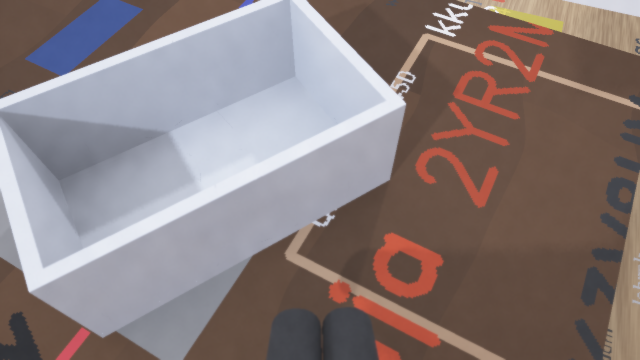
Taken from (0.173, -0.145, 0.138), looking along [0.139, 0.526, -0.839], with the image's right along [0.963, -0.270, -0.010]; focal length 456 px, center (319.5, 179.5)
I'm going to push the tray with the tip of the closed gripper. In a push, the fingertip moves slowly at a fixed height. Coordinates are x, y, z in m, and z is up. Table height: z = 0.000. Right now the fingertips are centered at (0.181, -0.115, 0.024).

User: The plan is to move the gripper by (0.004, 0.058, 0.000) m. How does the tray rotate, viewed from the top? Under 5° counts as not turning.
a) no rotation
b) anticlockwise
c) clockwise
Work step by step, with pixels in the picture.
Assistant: The push goes from (321, 326) to (283, 143).
In the picture, it goes mostly up.
The center of mass is at (209, 155). Projected to the push's height, it's at (203, 139).
The push's line passes right of the center of mass.
Pushing up, right of the center of mass, turns it counterclockwise.
Answer: b

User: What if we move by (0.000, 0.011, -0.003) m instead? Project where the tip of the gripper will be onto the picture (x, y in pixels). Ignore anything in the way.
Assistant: (310, 290)

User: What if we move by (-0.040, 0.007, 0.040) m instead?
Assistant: (80, 285)

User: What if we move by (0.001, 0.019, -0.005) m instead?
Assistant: (307, 264)
